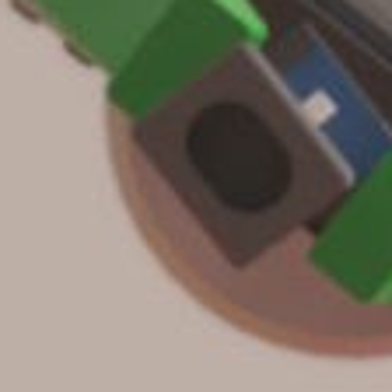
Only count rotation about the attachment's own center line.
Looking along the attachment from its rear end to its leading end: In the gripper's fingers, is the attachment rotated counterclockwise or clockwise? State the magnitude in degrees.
Counterclockwise, 13°
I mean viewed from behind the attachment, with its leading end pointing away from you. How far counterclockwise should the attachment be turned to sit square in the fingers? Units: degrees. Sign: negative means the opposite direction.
-13
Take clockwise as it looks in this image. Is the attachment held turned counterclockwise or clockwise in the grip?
Clockwise
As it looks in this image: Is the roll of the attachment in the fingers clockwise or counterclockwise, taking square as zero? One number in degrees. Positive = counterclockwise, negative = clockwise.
-13
